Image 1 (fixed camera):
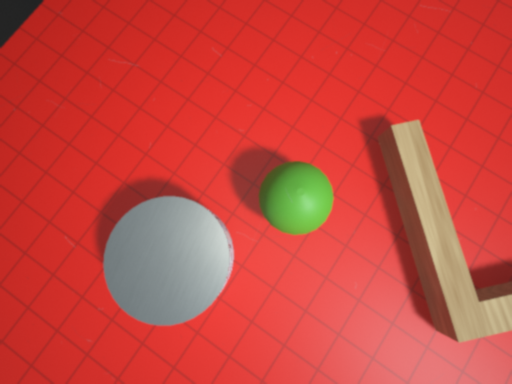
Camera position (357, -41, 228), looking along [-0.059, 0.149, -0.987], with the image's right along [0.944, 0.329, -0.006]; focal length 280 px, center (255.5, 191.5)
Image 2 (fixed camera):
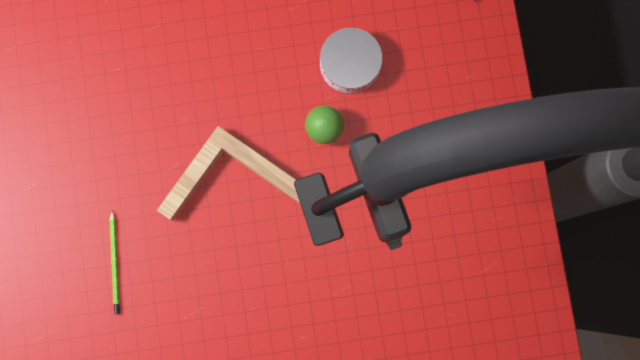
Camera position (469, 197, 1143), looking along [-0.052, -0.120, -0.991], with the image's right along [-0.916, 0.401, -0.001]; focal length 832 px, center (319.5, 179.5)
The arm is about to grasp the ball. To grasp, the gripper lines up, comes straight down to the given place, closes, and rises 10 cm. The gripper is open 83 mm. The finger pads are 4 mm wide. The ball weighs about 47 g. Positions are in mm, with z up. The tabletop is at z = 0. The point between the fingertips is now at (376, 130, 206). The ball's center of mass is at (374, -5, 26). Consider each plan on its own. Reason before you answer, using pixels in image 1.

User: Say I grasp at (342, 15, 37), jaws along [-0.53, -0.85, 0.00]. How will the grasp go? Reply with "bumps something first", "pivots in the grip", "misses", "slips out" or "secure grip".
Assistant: Open fingertips: (216, 190) and (308, 119)
Their height above the table: 37 mm
Way in: clear.
Between the pads: nothing. They close 11 mm to the side of it.
Answer: misses

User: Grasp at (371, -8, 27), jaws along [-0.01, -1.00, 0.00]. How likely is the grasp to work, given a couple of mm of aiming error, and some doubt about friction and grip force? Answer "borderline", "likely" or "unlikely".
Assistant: Open fingertips: (271, 255) and (308, 148)
Their height above the table: 27 mm
Way in: clear.
The fingers overlap it by 26 mm from their tips.
Width at the pads: 52 mm
Once gripped, the pads press on it about 10° from head-on.
Weight: about 47 g
Center of mass: (295, 197), 3 mm horizontally from the middle of where it's gripped
The pads can hold that.
Answer: likely

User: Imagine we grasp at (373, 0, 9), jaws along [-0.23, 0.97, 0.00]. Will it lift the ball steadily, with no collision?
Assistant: Open fingertips: (288, 247) and (297, 144)
Their height above the table: 9 mm
Way in: clear.
The fingers overlap it by 44 mm from their tips.
Width at the pads: 53 mm
Once gripped, the pads press on it head-on.
Weight: about 47 g
Center of mass: (295, 197), 1 mm horizontally from the middle of where it's gripped
The pads can hold that.
Answer: Yes

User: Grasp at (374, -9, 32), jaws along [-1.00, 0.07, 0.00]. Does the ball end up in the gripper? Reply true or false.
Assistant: Open fingertips: (240, 179) and (350, 225)
Their height above the table: 32 mm
Way in: clear.
The fingers overlap it by 21 mm from their tips.
Width at the pads: 50 mm
Once gripped, the pads press on it about 15° from head-on.
Weight: about 47 g
Center of mass: (295, 197), 4 mm horizontally from the middle of where it's gripped
The pads can hold that.
Answer: true
